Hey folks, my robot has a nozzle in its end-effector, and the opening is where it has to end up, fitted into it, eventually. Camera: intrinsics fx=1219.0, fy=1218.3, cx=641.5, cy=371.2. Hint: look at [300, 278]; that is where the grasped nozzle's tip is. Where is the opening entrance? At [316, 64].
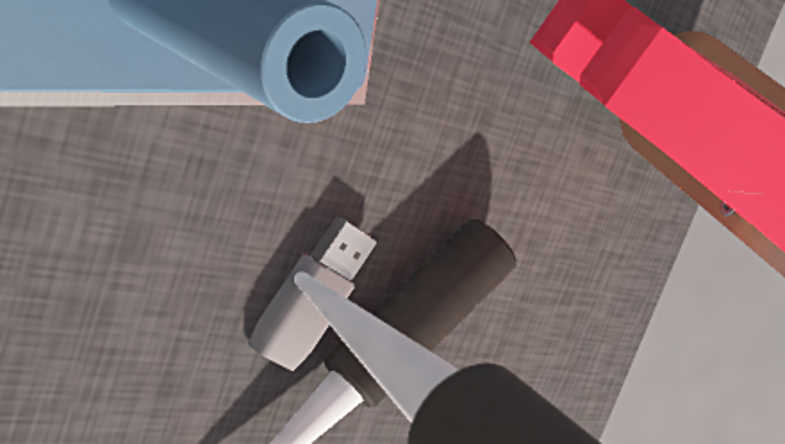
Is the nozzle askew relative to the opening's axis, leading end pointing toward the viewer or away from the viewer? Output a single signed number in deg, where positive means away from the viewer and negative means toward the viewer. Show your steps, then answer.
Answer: If it were straight, the nozzle would be seen about 42° from end-on
It's seen about 37° from end-on
Its rear end leans 42 - 37 = 5° toward the viewer, so its leading end points away from the viewer
Answer: 5
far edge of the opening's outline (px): [340, 81]
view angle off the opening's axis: 38°
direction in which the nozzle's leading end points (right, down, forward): [-0.64, -0.45, 0.62]
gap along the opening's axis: 21.5 mm
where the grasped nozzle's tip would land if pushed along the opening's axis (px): [227, 226]
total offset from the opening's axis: 30.8 mm
